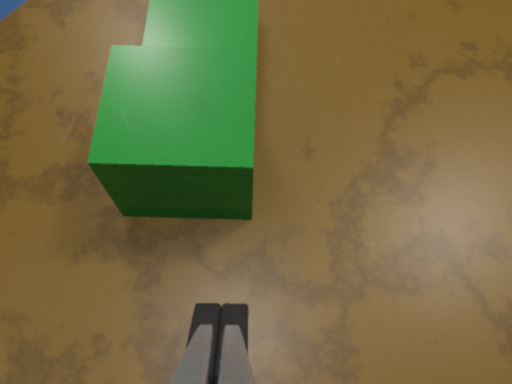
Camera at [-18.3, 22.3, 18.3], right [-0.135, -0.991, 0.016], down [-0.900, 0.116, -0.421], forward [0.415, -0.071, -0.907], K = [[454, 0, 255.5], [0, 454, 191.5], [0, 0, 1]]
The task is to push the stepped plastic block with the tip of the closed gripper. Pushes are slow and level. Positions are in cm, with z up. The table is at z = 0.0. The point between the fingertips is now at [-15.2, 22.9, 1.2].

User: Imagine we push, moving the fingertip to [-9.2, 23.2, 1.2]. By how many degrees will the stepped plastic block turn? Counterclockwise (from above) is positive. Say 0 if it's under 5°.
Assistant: 0

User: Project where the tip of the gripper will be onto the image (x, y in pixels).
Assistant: [199, 171]

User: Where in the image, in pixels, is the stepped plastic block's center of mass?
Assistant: [190, 114]

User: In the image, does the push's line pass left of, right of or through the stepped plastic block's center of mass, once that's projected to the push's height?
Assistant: Through it
